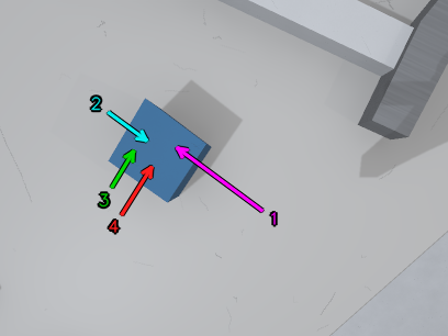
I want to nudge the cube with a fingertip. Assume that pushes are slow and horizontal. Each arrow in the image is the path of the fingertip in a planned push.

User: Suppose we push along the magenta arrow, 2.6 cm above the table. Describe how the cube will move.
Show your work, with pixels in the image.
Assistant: The push goes from (261, 210) to (177, 148).
In the image, it goes mostly left.
The center of mass is at (164, 153).
The push's line passes above the center of mass.
Pushing left, above the center of mass, turns it counterclockwise.
Answer: It slides, and turns counterclockwise by about 30° (seen from above).
